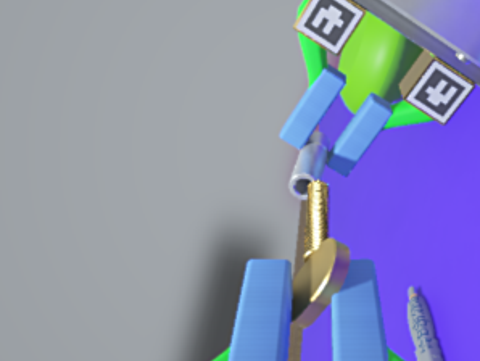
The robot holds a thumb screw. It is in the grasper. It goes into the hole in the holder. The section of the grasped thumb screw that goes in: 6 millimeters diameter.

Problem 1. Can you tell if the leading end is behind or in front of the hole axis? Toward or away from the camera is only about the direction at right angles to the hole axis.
In front

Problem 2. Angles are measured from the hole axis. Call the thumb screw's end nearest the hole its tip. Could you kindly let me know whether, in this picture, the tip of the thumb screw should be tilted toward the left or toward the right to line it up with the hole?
The tip should be tilted toward the right.

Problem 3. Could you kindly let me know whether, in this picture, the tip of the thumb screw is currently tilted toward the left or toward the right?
The tip is tilted toward the left.

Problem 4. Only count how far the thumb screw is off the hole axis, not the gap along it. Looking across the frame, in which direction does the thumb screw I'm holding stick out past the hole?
To the right.

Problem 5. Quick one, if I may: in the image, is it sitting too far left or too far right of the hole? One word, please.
right

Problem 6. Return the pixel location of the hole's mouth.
(304, 187)

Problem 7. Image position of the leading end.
(318, 188)

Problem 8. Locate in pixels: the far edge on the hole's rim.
(302, 195)

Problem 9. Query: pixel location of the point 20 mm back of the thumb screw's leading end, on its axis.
(317, 234)

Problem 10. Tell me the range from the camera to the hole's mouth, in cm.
15.8 cm

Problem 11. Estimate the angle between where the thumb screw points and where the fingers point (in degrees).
1

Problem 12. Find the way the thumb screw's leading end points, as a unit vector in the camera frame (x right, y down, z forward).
[0.01, -0.46, 0.89]

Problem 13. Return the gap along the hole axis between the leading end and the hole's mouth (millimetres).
19.4

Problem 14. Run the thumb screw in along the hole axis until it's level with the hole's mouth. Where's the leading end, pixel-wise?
(326, 155)

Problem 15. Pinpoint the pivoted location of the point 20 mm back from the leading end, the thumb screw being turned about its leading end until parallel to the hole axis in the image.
(308, 233)
